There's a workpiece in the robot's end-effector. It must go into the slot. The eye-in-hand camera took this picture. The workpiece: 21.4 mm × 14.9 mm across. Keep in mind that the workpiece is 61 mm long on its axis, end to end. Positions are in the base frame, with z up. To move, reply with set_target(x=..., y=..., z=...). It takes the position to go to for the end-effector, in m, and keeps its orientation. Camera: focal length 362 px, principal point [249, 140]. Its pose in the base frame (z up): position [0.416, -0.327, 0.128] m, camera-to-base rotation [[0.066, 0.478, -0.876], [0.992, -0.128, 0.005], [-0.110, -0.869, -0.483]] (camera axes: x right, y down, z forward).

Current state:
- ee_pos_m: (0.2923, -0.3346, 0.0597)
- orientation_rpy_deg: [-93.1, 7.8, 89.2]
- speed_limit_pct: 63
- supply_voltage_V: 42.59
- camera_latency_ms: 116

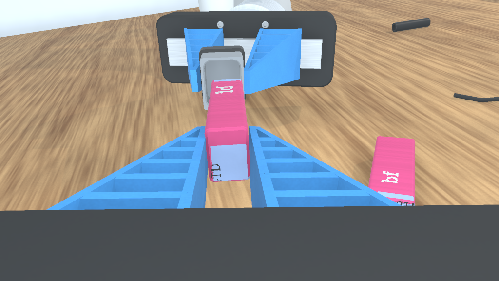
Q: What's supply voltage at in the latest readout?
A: 42.59 V
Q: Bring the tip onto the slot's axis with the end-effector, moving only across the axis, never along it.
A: set_target(x=0.2923, y=-0.3372, z=0.0608)
